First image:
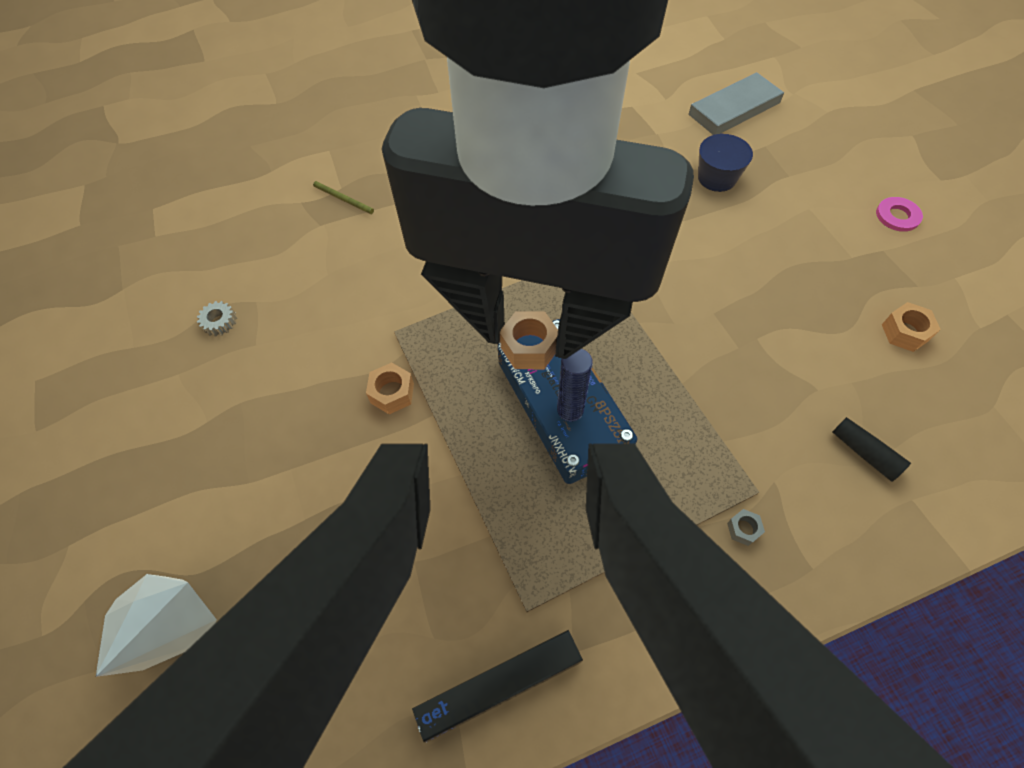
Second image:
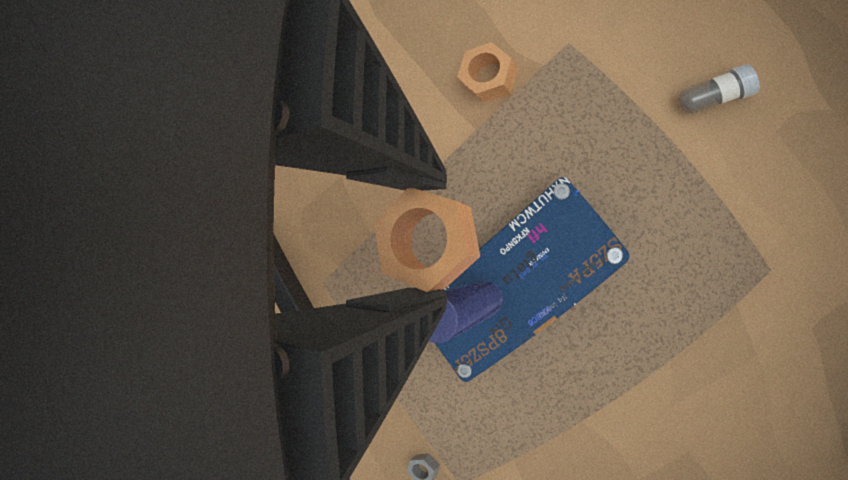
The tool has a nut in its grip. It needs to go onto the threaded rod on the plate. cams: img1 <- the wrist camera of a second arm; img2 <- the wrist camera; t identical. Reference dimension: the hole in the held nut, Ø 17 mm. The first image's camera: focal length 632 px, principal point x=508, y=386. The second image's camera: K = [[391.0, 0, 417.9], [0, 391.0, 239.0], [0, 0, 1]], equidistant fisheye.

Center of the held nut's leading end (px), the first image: x=529, y=348
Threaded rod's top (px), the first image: x=577, y=360
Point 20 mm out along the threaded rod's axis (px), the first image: x=580, y=338
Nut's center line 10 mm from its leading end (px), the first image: x=529, y=336
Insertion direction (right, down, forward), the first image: [0.02, 0.48, 0.87]
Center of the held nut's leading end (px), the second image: x=435, y=240
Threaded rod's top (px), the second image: x=434, y=319
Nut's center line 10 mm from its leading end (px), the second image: x=423, y=239
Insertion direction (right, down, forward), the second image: [0.46, 0.02, 0.89]
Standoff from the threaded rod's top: 1.1 mm
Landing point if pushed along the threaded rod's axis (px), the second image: x=437, y=240
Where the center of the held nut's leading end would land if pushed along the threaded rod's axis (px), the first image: x=529, y=349
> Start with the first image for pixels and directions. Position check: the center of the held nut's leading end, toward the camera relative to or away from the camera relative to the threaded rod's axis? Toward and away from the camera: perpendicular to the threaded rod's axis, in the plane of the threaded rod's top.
Away
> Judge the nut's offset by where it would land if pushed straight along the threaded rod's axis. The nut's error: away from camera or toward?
Away from the camera.
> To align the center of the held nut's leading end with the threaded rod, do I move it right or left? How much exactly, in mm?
Right, 24.1 mm
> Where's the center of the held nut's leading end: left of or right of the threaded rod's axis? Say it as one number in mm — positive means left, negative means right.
24.1
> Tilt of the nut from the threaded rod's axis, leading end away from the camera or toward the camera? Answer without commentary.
Toward
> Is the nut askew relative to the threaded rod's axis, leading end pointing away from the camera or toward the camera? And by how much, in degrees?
Toward, 3.6 deg
